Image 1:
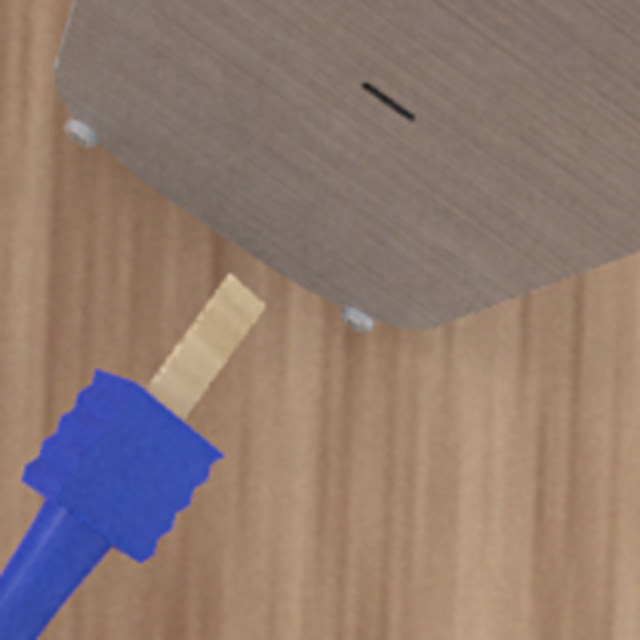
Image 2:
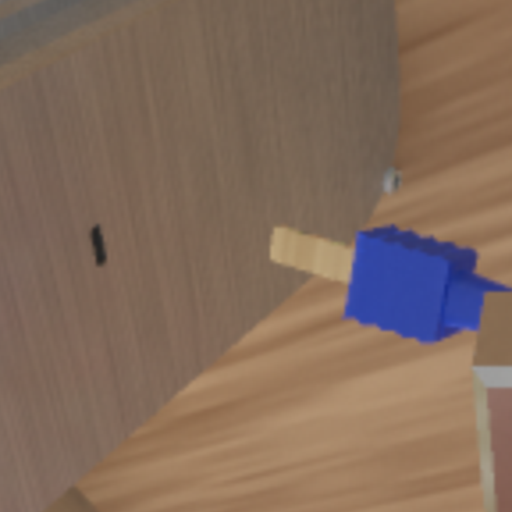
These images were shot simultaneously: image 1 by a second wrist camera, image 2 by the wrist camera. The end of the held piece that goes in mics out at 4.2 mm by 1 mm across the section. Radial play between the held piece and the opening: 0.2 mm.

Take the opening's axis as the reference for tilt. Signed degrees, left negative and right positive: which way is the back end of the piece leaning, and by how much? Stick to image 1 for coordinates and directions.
-3°

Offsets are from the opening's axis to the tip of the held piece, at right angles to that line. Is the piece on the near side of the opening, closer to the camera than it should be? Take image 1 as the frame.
No

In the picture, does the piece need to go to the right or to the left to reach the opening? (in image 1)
It needs to go to the right.

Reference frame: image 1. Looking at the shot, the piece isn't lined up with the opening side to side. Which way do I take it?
Right
